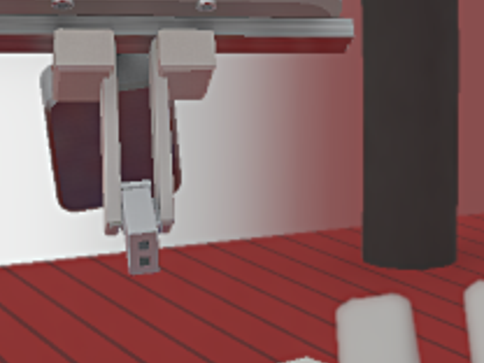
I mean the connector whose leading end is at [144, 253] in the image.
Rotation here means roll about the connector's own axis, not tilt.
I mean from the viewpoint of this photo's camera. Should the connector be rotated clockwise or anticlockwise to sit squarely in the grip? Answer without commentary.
Clockwise
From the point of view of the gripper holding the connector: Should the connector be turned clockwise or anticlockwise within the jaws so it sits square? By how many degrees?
5° anticlockwise
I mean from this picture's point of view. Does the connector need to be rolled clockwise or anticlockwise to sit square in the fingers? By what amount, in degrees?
5° clockwise
